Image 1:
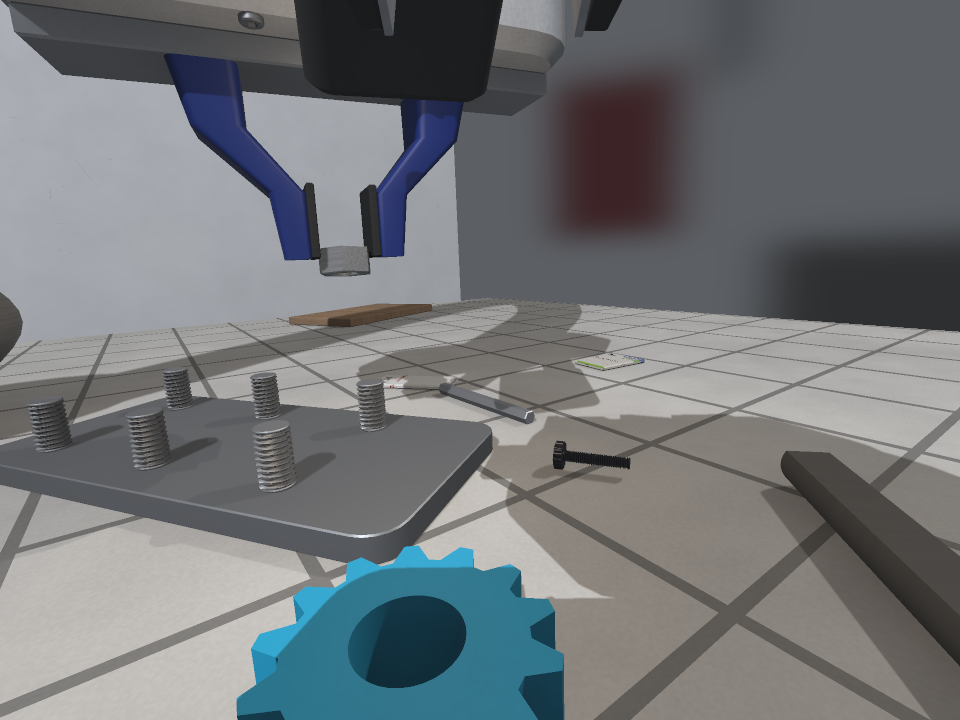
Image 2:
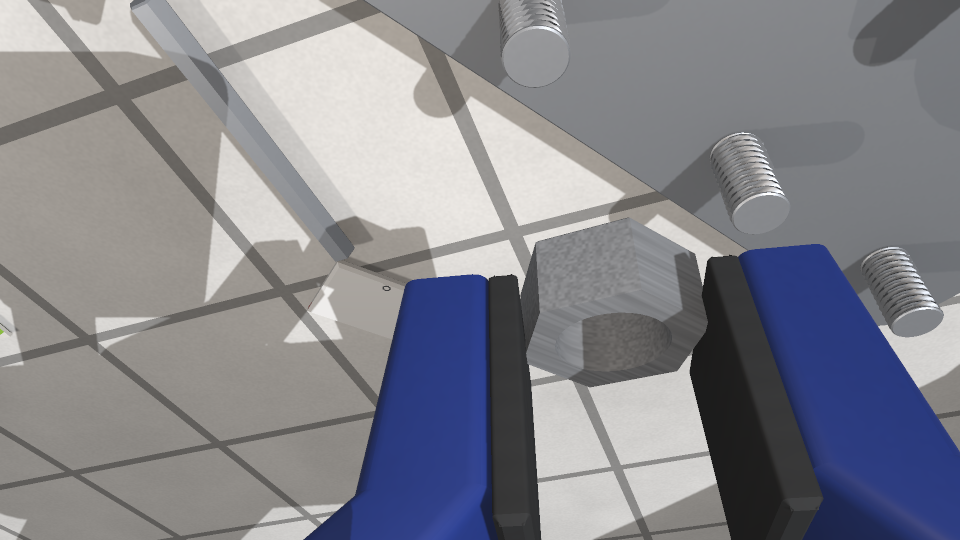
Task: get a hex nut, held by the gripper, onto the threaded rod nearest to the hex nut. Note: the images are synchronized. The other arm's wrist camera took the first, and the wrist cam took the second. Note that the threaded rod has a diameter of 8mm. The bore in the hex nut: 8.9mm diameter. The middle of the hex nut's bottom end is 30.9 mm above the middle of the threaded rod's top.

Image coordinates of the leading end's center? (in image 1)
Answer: (346,274)
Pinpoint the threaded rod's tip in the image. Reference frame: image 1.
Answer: (369,381)
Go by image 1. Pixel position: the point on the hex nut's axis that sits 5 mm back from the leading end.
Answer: (344,256)
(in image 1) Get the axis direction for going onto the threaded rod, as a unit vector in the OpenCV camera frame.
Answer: [0.04, 0.98, 0.19]
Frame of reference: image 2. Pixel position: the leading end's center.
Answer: (603,272)
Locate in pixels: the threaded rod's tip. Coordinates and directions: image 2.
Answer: (536,58)
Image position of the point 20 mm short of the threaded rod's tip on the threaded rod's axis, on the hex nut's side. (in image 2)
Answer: (549,173)
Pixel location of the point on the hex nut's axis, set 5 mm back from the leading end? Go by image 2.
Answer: (610,324)
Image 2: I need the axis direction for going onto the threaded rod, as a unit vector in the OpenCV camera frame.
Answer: [0.00, -0.73, 0.68]
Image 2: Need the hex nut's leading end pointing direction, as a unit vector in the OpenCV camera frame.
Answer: [0.00, -0.80, 0.59]
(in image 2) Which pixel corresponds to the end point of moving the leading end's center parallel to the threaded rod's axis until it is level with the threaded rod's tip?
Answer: (569,71)
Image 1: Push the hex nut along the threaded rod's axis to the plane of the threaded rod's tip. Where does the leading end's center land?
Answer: (356,382)
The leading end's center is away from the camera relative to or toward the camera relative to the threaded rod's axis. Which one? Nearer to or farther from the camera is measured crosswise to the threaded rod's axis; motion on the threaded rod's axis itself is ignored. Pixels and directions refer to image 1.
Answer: Away
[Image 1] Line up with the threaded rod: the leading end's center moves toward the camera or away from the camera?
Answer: Toward
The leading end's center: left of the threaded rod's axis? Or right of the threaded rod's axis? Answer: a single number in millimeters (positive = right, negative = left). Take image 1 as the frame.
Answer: -3.9
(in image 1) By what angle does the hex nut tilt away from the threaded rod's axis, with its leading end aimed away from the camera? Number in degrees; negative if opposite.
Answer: -7
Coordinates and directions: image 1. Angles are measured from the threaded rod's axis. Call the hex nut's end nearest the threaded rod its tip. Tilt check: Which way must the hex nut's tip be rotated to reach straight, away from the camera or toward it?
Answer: The tip must be rotated 7° away from the camera.
